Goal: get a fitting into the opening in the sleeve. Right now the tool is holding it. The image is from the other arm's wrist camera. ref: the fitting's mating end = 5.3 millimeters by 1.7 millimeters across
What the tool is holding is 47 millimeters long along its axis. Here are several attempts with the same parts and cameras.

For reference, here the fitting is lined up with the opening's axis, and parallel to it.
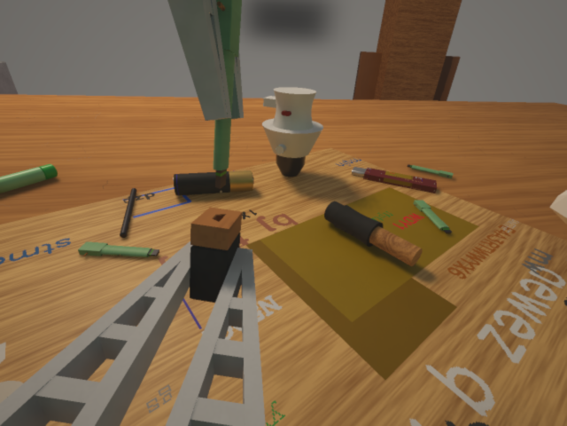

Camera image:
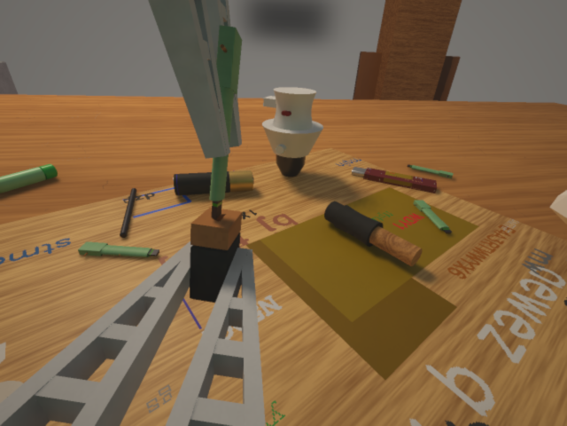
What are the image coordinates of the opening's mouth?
(218, 217)
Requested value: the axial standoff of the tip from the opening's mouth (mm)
1 mm

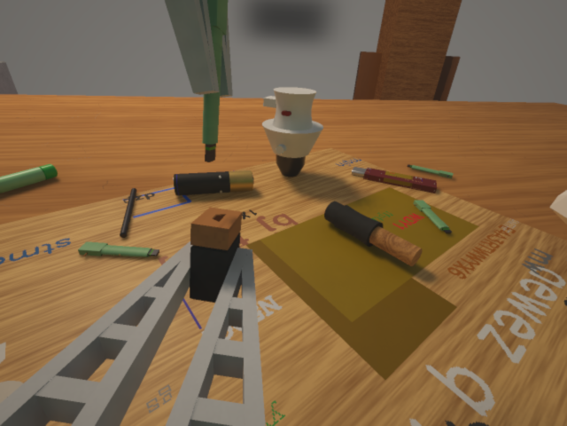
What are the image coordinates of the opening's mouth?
(218, 217)
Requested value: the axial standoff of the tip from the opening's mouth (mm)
15 mm

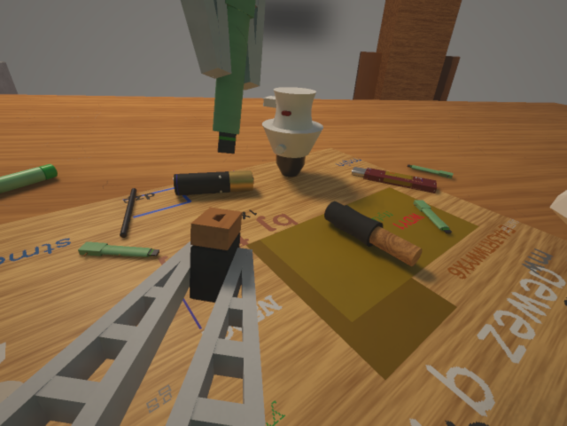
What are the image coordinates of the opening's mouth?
(218, 217)
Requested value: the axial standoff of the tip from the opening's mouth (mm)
19 mm

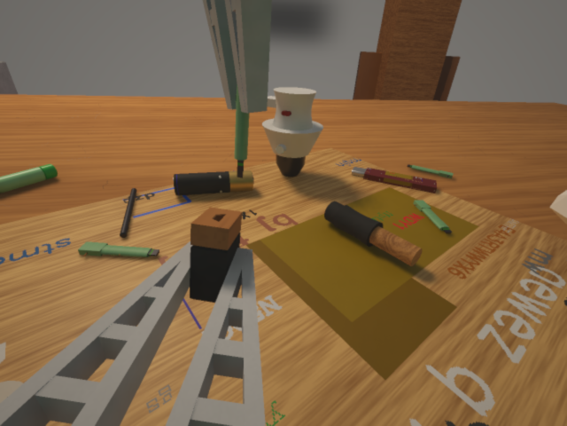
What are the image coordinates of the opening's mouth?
(218, 217)
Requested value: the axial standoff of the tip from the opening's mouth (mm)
12 mm

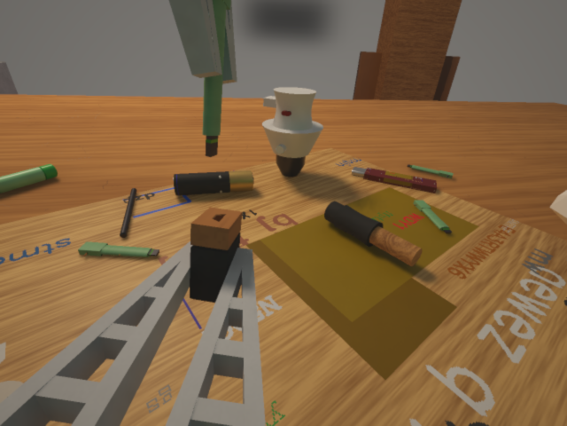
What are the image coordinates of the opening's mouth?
(218, 217)
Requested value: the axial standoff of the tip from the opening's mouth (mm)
18 mm
